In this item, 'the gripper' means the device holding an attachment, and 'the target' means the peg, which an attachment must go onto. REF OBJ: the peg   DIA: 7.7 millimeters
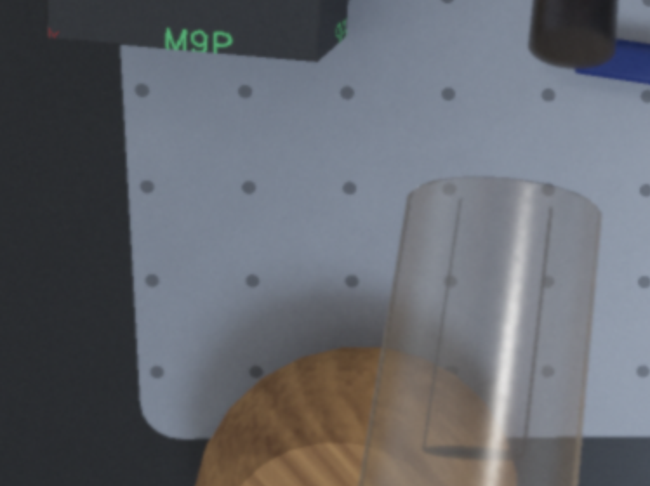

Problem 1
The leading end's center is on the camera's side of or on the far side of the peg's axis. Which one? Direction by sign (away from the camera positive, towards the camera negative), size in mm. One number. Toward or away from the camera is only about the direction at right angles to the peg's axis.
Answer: 10
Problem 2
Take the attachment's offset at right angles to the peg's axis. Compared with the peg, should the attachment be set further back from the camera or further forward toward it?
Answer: Further forward
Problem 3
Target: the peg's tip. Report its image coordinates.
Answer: (571, 48)
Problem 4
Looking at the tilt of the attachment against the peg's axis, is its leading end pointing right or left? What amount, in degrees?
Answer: 1.4 deg right
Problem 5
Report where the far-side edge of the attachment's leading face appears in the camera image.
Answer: (505, 233)
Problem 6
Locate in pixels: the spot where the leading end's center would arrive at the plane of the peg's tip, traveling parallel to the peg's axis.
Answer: (517, 93)
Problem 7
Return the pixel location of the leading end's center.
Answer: (505, 206)
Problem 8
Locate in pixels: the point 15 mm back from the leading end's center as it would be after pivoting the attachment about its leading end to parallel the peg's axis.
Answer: (488, 375)
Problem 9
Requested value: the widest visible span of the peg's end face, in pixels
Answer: 87
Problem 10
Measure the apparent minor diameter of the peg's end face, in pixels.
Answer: 41
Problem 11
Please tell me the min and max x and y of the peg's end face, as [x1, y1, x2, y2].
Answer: [528, 27, 615, 68]
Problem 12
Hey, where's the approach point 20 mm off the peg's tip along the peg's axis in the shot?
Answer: (554, 265)
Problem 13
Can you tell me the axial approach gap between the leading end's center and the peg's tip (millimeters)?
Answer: 11
